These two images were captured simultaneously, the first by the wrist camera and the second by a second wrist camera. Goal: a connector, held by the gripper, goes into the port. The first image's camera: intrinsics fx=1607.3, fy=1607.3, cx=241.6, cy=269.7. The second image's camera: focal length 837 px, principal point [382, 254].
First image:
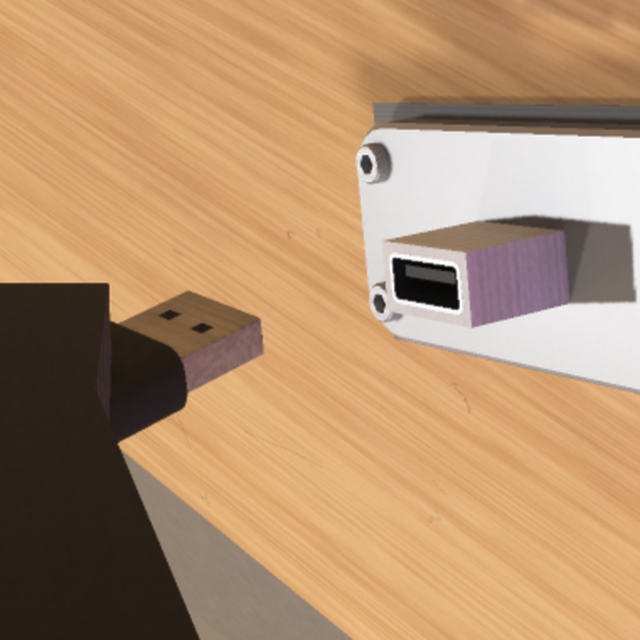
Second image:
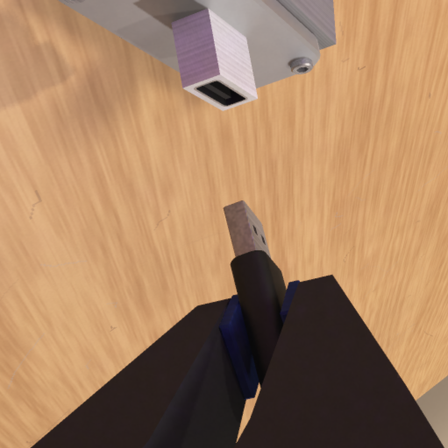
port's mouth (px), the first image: [425, 283]
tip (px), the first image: [226, 321]
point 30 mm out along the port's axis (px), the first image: [204, 333]
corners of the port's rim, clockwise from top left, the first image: [391, 256], [456, 266], [460, 311], [395, 298]
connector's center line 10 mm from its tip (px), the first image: [157, 355]
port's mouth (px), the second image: [221, 93]
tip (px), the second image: [242, 215]
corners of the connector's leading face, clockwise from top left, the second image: [222, 206], [243, 199], [261, 222], [242, 229]
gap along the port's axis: 26.7 mm
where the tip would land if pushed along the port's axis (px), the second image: [221, 95]
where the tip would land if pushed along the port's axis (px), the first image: [420, 277]
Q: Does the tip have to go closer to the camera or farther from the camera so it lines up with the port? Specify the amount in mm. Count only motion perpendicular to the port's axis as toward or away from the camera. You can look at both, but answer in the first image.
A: closer, 0.7 mm
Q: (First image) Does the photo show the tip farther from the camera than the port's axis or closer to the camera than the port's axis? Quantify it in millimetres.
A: farther, 0.7 mm
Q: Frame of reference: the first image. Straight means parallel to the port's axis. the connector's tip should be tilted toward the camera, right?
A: yes
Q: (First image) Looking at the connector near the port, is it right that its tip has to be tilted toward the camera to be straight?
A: Yes
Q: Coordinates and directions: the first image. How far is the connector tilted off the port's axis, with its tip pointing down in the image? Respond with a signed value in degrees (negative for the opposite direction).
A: -11
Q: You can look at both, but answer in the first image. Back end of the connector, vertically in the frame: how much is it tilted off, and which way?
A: 11°, down
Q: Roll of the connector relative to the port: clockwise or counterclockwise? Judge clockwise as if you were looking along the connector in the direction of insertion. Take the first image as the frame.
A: clockwise
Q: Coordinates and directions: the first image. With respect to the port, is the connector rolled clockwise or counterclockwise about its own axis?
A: clockwise
